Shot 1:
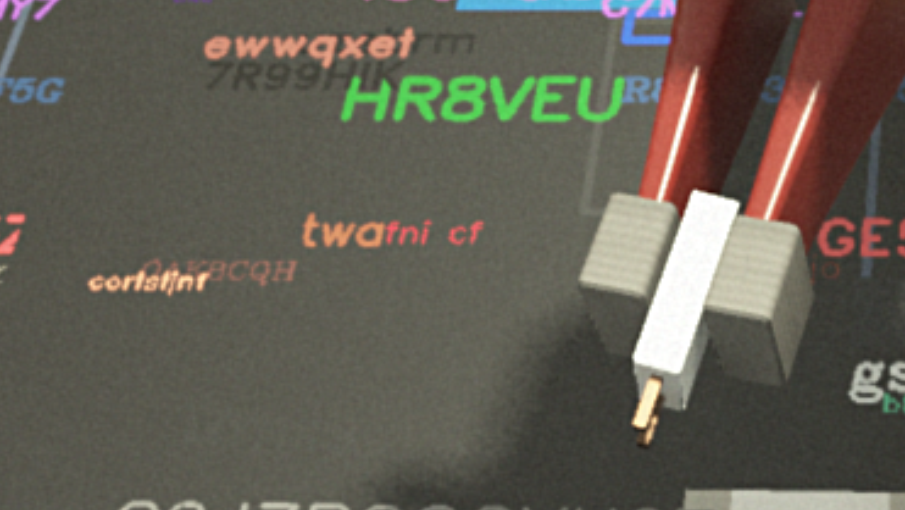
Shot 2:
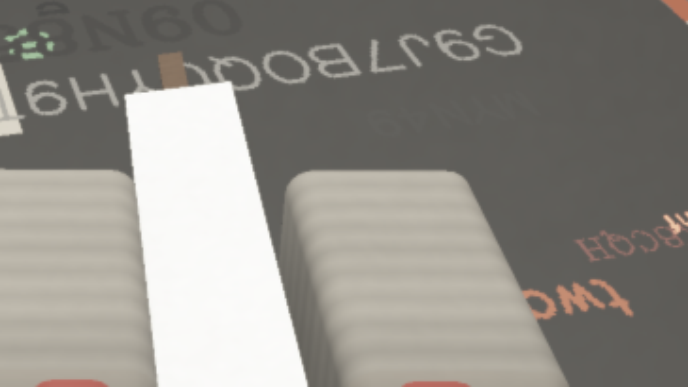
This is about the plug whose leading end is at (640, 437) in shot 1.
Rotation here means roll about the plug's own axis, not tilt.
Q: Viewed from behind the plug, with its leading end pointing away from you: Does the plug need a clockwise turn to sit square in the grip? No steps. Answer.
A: yes
